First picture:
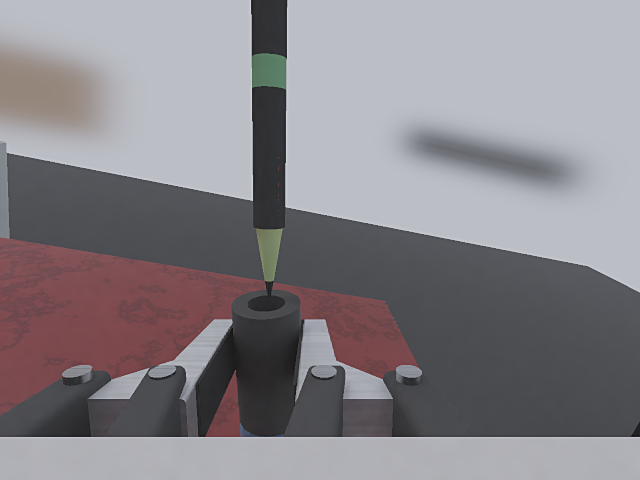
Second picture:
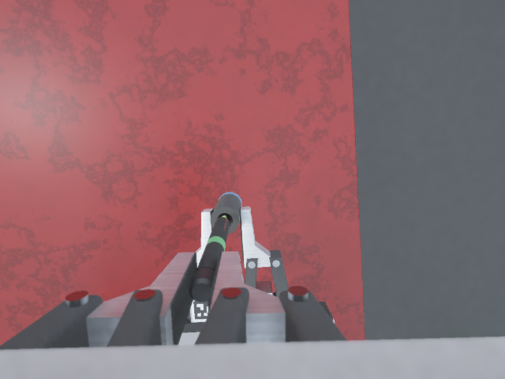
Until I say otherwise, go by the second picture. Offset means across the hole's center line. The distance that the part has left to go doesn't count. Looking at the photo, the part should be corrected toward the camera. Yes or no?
No
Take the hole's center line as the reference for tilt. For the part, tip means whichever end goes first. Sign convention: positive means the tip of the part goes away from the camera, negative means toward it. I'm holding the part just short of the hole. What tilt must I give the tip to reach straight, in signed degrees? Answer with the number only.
-4
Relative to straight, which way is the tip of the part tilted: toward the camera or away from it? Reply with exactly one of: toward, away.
away
